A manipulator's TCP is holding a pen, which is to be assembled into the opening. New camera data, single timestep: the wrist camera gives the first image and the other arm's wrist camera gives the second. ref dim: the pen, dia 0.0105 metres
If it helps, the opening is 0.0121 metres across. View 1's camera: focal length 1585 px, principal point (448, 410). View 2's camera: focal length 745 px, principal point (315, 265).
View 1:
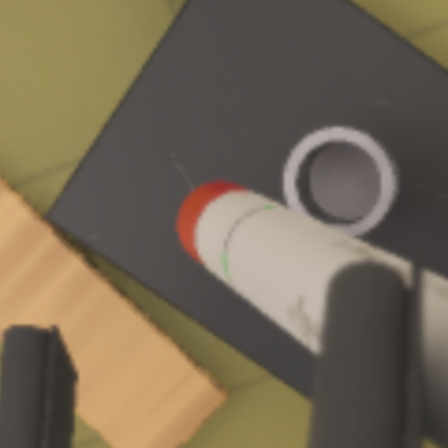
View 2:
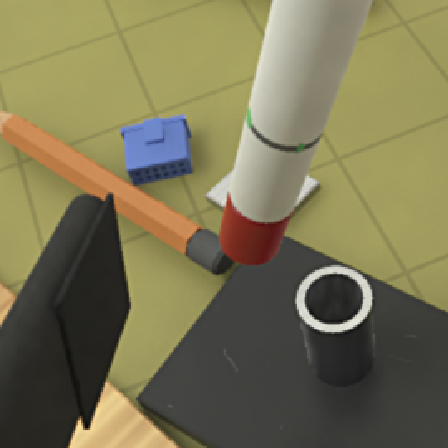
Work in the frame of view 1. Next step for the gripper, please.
Swing the pen's tail end 18° left and 4° toward the top of the picture, pivoting on its leading end. Shift the pen 12.9 mm right and 4.3 mm toward the top of the picture. Then slide it straight in.

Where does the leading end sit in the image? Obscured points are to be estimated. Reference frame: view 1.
(218, 223)

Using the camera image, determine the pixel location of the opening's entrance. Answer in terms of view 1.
(338, 183)

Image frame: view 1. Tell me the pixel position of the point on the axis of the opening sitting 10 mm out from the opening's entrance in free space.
(333, 184)

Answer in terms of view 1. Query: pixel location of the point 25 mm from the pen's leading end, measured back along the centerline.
(259, 248)

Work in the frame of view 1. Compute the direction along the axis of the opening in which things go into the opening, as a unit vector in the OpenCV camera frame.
[0.00, -0.16, 0.99]

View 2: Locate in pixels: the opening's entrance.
(334, 298)

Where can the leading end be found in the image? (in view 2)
(248, 241)

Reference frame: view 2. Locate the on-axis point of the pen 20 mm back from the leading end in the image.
(270, 171)

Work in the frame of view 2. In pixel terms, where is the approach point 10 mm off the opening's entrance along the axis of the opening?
(330, 272)

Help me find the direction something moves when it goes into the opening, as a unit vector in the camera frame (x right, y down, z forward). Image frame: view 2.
[0.09, 0.54, 0.84]

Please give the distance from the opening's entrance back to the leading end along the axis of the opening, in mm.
29.1

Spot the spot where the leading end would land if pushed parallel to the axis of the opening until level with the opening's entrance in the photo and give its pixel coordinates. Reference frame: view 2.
(271, 322)

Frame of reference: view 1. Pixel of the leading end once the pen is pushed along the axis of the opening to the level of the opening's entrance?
(247, 214)

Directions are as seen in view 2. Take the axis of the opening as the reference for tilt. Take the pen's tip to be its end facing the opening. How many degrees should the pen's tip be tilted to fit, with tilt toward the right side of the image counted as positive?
17°
